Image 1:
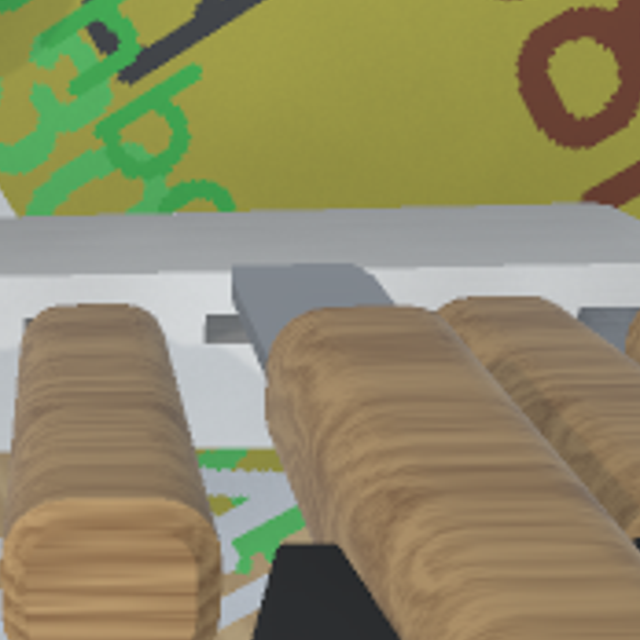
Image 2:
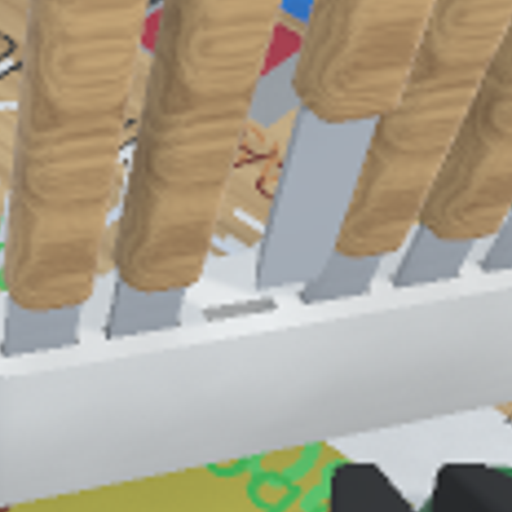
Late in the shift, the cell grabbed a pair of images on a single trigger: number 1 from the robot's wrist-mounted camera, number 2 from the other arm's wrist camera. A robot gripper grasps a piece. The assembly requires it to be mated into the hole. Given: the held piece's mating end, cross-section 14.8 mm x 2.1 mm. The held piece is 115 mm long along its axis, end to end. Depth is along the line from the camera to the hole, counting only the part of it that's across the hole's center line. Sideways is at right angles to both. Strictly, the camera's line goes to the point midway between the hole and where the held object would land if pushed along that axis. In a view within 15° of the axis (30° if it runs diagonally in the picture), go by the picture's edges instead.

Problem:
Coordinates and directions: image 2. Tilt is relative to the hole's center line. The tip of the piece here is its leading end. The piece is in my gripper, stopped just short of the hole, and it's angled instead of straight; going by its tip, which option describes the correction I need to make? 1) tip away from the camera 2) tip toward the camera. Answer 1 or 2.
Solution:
1
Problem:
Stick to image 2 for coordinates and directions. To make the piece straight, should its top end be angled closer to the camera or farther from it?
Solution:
It should be angled closer to the camera.
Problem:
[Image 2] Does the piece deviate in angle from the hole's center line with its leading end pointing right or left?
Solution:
Right
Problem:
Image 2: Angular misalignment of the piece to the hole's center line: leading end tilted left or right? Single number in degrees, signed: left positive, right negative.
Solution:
-2.9
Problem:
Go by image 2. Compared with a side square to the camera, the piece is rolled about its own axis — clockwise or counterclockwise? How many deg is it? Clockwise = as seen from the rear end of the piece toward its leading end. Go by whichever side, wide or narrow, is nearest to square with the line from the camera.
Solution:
Counterclockwise, 36.0°
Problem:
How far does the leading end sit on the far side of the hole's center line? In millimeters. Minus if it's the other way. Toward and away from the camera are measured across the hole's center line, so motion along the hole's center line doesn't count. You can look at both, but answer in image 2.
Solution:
-8
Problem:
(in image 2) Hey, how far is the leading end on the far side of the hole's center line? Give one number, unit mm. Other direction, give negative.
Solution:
-8
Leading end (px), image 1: [291, 268]
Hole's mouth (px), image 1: [272, 328]
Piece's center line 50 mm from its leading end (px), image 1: [377, 413]
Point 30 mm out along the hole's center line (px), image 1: [305, 389]
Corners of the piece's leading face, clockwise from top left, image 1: [232, 265], [350, 262], [350, 272], [231, 275]
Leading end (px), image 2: [286, 282]
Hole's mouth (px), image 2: [239, 309]
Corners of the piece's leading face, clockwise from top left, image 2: [254, 286], [315, 275], [317, 279], [256, 290]
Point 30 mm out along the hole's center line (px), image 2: [277, 200]
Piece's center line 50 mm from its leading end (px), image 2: [358, 49]
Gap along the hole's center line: 19 mm
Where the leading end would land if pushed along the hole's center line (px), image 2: [261, 346]
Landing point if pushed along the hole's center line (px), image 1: [271, 240]
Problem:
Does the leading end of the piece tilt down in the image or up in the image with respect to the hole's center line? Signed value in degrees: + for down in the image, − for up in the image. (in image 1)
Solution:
-3.3
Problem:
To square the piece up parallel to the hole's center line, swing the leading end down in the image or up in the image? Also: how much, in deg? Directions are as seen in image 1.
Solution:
Down, 3.3°
